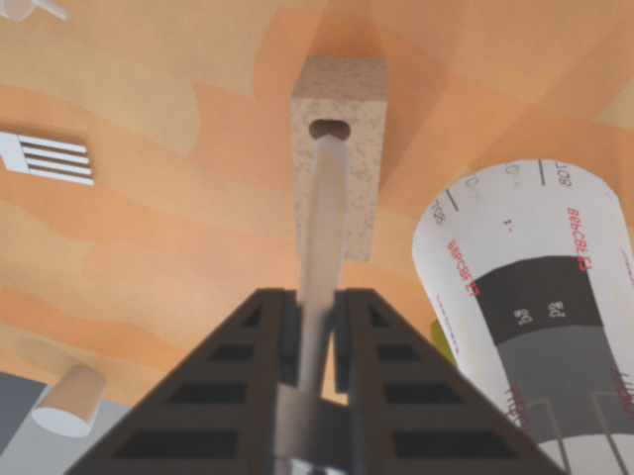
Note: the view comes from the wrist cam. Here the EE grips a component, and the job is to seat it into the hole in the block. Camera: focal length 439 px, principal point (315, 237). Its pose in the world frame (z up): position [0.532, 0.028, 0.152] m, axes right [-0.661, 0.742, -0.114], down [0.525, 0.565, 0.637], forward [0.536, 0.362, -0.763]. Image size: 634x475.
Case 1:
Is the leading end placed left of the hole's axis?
no

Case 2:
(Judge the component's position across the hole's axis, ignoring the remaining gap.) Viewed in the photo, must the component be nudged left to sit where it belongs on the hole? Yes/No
Yes

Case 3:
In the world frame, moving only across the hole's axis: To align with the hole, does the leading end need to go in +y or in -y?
-y

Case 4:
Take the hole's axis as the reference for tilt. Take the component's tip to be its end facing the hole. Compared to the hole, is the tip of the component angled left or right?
Left.

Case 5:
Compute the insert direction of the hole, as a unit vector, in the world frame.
[0.00, 0.00, -1.00]

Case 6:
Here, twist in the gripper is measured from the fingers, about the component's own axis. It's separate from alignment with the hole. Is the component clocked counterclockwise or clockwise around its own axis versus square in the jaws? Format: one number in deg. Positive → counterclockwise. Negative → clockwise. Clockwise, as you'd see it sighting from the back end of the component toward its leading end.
-26

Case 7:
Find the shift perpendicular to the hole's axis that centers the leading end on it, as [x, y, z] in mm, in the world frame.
[0.9, -1.4, 0.0]

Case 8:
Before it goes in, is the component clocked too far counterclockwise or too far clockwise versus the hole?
clockwise

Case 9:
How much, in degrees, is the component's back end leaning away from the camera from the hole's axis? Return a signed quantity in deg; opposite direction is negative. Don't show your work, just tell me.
+3

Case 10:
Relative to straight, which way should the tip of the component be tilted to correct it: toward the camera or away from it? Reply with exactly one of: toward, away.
away
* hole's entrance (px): (329, 130)
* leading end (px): (333, 141)
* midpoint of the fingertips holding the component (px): (315, 309)
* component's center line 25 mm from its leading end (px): (327, 197)
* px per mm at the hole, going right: 3.5
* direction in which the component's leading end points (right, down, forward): [0.08, -0.68, 0.72]
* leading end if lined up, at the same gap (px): (327, 140)
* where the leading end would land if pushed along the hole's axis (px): (335, 131)
